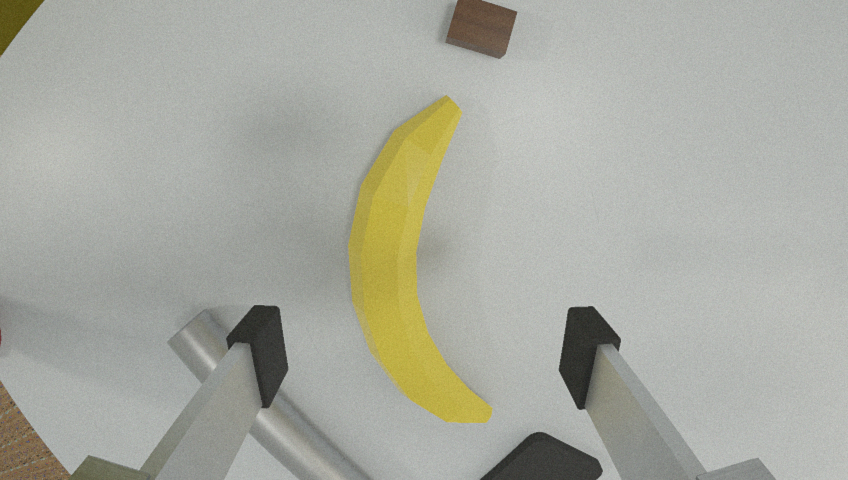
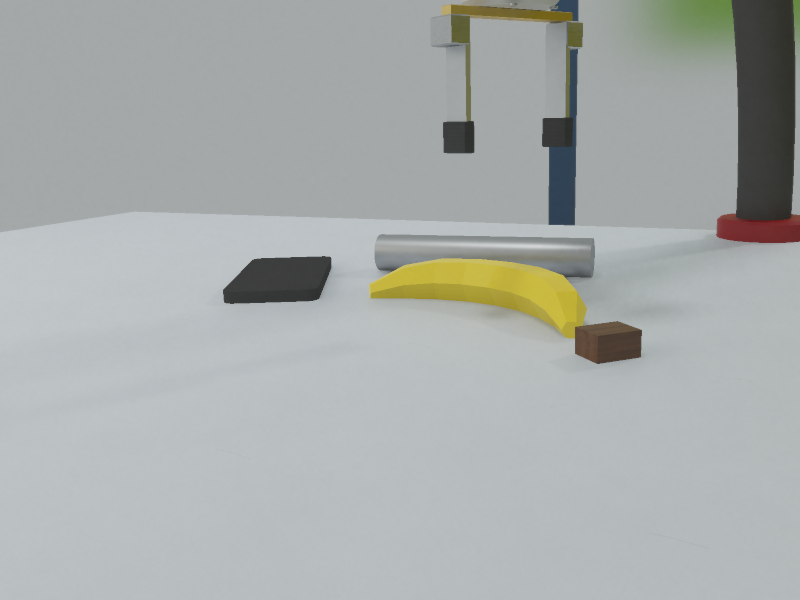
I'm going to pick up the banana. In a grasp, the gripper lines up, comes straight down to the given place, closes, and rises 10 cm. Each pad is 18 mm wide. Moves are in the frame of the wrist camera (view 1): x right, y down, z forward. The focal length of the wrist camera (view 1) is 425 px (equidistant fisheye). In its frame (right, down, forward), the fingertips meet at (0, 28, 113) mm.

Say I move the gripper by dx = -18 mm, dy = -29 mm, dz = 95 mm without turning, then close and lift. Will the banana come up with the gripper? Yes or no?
Yes

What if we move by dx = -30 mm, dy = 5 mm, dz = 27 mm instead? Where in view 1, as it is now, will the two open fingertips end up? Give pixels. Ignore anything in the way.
(230, 332) and (449, 340)

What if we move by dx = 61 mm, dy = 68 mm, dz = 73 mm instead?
(469, 442) and (619, 429)

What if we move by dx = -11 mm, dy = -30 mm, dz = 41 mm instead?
(289, 233) and (499, 234)

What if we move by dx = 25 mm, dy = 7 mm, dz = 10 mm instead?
(375, 358) and (622, 351)
